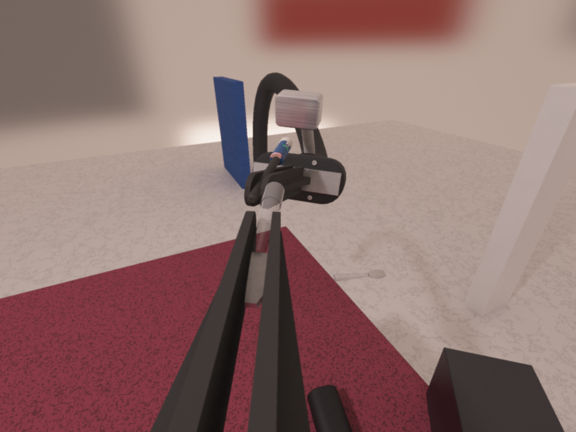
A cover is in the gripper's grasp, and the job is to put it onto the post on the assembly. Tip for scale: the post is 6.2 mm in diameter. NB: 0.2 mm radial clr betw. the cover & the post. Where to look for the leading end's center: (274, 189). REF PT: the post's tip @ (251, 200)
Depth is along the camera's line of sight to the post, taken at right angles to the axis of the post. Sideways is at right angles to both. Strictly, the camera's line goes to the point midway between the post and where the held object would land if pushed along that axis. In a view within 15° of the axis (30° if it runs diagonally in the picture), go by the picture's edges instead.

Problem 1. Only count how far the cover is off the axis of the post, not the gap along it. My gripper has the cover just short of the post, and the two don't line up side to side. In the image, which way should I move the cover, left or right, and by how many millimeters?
Left, 8.9 mm

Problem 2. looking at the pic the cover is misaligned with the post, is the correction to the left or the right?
to the left

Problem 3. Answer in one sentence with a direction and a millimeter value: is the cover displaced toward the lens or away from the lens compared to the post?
It is displaced 16.0 mm toward the lens.

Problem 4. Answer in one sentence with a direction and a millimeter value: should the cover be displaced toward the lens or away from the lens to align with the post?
It should be displaced 16.0 mm away from the lens.
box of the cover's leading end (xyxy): [265, 181, 284, 197]
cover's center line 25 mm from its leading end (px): (268, 215)
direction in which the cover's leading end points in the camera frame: [0.10, -0.59, 0.80]
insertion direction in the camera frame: [0.21, -0.55, 0.80]
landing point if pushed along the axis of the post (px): (275, 188)
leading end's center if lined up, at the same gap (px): (250, 201)
